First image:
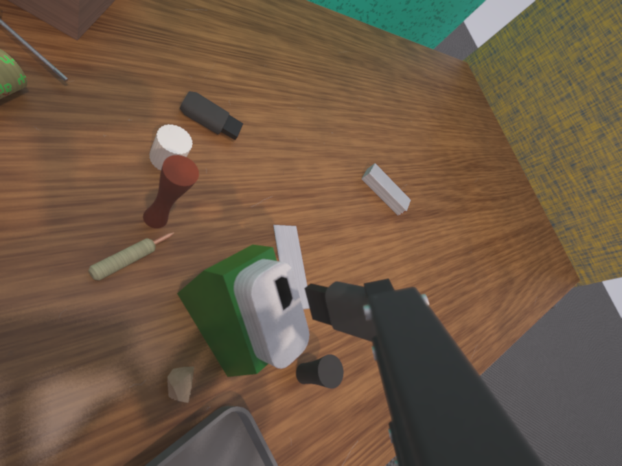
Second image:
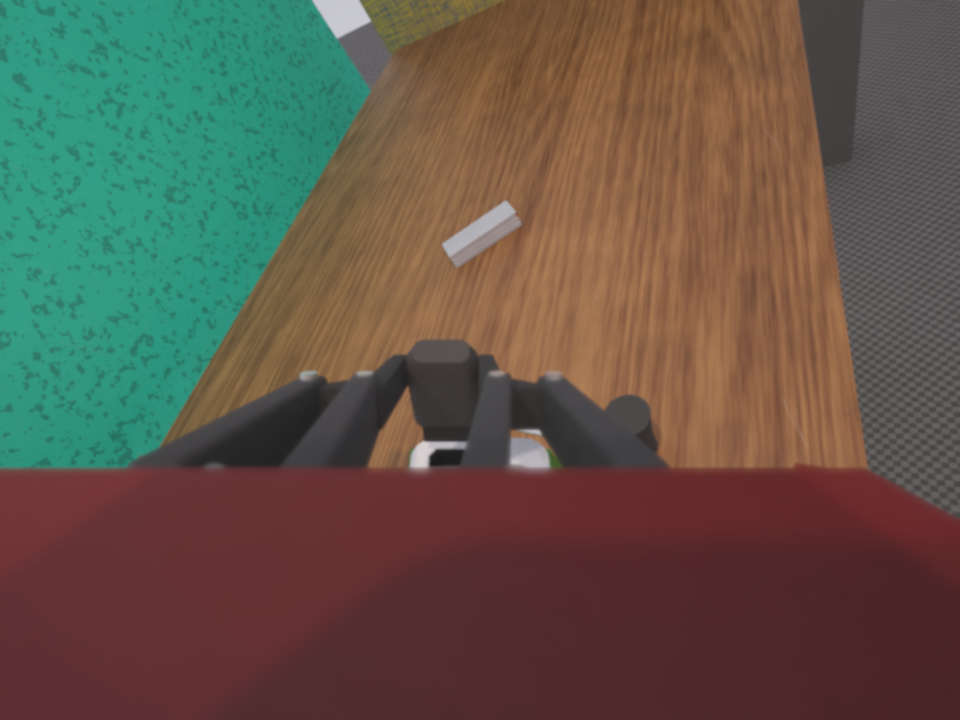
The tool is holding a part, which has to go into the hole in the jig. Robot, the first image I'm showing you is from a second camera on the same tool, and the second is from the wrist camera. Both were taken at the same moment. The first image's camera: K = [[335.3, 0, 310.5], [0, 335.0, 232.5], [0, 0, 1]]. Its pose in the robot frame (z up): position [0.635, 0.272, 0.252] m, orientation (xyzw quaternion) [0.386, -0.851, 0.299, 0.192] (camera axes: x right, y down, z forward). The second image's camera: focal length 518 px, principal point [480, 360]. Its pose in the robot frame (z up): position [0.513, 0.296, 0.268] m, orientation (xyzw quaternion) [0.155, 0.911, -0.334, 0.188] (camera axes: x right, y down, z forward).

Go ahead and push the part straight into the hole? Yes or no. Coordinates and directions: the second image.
Yes. It's lined up and straight, so push it straight in.
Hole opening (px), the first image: [284, 292]
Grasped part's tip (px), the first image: [313, 299]
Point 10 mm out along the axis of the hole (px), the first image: [296, 295]
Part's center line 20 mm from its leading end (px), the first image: [343, 307]
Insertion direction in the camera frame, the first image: [-0.73, -0.06, 0.68]
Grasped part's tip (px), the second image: [448, 433]
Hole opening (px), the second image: [450, 458]
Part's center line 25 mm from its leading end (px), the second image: [445, 399]
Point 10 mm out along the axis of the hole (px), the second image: [449, 447]
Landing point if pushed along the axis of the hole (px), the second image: [450, 458]
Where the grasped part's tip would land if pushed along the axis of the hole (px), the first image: [284, 292]
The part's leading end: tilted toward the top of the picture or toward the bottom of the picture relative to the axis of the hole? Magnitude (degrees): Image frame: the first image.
0 degrees
